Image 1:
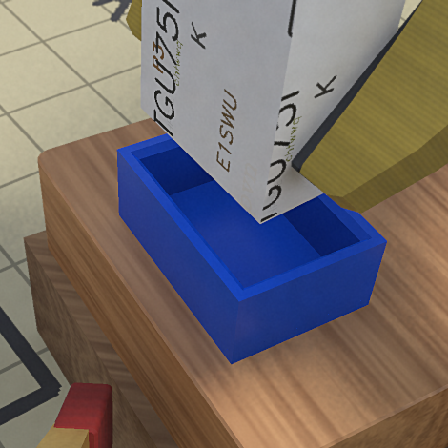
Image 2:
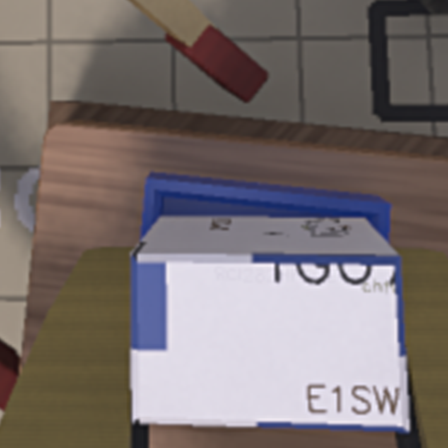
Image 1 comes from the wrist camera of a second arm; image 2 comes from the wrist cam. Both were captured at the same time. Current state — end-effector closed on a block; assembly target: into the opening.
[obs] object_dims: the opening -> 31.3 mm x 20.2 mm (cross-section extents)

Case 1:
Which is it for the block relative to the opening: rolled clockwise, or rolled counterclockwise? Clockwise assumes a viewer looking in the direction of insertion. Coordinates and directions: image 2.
counterclockwise
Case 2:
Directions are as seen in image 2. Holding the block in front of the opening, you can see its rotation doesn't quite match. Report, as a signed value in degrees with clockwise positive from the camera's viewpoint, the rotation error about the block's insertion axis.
-6 degrees
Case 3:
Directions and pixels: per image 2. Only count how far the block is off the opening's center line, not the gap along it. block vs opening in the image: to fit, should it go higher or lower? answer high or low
low
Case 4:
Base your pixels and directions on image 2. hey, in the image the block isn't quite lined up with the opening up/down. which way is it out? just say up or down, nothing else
up
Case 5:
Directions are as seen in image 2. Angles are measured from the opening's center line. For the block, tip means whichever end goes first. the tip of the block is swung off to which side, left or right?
right
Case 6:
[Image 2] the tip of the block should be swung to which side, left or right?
left
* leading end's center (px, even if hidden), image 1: x=245, y=145
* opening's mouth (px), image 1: x=246, y=193
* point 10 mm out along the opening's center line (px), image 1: x=253, y=139
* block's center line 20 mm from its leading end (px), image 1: x=262, y=18
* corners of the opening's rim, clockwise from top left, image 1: x=139, y=153, x=248, y=119, x=362, y=235, x=245, y=282
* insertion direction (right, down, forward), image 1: [-0.05, 0.63, 0.77]
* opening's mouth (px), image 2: x=260, y=278
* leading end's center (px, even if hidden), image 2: x=263, y=279
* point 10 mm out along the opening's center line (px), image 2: x=263, y=290
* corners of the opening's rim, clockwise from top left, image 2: x=161, y=197, x=372, y=220, x=364, y=362, x=149, y=336
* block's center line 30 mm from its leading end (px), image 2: x=265, y=325
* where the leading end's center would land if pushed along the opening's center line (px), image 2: x=260, y=268
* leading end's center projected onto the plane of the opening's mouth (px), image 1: x=239, y=196
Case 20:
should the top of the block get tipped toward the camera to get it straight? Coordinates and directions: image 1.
no
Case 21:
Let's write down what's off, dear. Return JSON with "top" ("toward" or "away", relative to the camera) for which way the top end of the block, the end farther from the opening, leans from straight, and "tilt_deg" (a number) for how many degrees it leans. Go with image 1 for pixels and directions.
{"top": "toward", "tilt_deg": 2}
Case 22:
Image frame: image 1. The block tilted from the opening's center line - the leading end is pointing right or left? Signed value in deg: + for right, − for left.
-1
